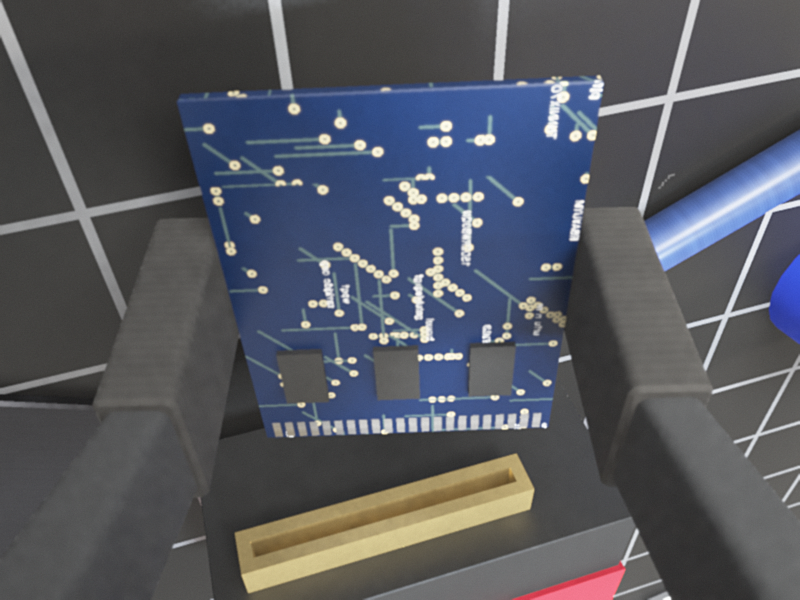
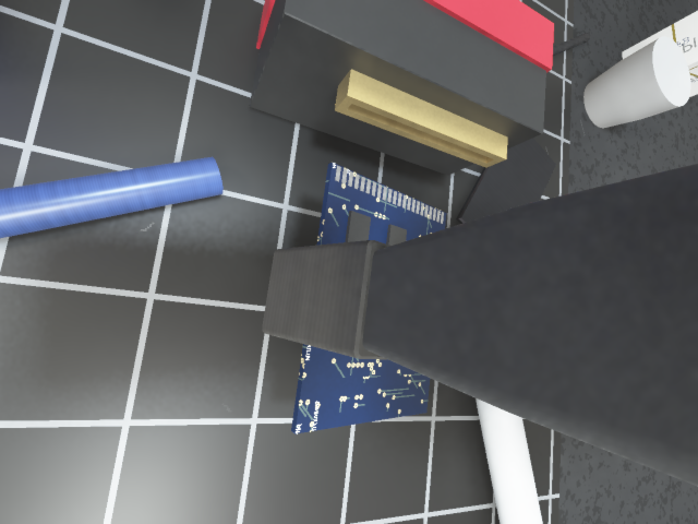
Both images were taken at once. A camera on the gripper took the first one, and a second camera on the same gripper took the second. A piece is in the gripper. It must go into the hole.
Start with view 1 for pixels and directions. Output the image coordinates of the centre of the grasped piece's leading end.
(407, 429)
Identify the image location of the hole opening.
(387, 510)
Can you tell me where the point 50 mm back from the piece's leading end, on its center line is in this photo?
(393, 172)
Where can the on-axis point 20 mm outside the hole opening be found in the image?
(383, 445)
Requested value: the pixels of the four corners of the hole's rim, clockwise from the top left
(250, 541), (509, 467), (516, 481), (253, 557)
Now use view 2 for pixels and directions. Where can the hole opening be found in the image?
(426, 136)
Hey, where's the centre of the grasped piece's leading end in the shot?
(395, 191)
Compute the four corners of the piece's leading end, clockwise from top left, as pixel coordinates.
(329, 163), (333, 162), (445, 212), (441, 212)
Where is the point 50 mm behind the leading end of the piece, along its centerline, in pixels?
(374, 377)
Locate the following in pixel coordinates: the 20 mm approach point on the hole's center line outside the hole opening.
(419, 206)
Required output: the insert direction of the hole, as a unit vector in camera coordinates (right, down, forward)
[0.13, -0.98, 0.15]
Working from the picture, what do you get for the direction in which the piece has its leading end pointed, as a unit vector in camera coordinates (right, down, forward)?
[0.13, -0.99, 0.11]
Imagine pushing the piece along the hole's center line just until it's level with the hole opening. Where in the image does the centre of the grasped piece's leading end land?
(401, 137)
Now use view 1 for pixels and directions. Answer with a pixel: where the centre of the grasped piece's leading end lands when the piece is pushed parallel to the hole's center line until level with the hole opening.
(408, 481)
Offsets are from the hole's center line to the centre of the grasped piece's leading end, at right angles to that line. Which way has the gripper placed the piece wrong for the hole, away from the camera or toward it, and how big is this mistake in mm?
Away from the camera, 5.7 mm.
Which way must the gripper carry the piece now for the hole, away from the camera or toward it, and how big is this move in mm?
Toward the camera, 5.7 mm.
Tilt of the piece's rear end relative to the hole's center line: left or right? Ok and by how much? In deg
left, 1°
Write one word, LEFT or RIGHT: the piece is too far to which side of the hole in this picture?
RIGHT
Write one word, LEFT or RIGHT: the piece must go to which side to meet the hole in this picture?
LEFT
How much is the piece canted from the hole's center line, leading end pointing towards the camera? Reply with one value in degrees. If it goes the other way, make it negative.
2
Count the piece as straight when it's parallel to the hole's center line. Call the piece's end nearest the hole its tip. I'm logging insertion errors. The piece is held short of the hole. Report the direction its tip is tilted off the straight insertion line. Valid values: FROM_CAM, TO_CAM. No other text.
TO_CAM
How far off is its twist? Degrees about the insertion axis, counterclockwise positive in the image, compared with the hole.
-16
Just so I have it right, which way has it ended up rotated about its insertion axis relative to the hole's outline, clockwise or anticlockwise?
Clockwise
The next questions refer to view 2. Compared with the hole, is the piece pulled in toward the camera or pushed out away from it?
Pushed out
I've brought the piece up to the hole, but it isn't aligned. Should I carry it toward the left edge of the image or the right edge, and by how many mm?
The right edge, 6.8 mm
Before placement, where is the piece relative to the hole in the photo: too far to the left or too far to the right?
It's too far to the left.
